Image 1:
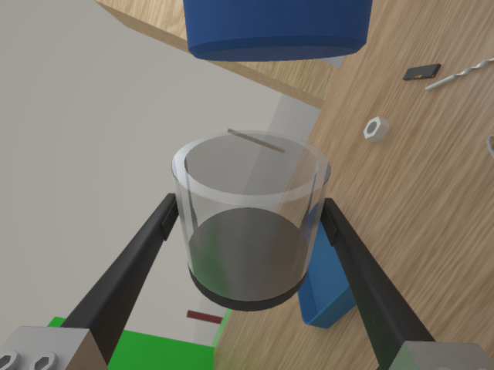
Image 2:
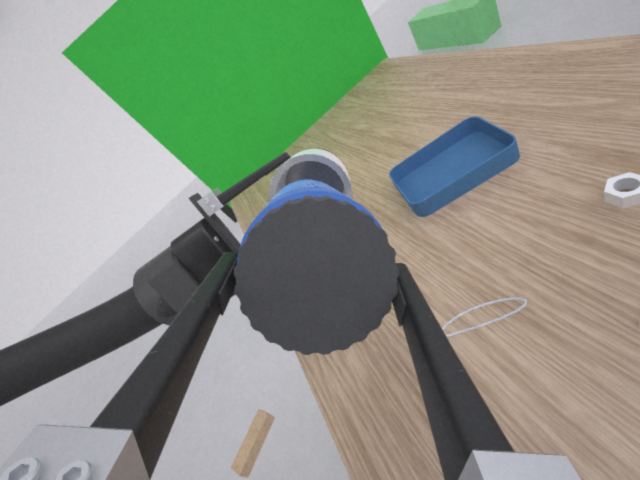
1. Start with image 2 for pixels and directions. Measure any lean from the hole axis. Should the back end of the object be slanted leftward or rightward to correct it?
It should be slanted leftward.

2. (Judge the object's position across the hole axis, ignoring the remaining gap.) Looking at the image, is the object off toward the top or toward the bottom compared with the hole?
It's off toward the bottom of the image.

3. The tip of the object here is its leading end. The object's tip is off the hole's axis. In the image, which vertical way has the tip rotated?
Down

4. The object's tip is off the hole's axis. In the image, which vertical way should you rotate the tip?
Up
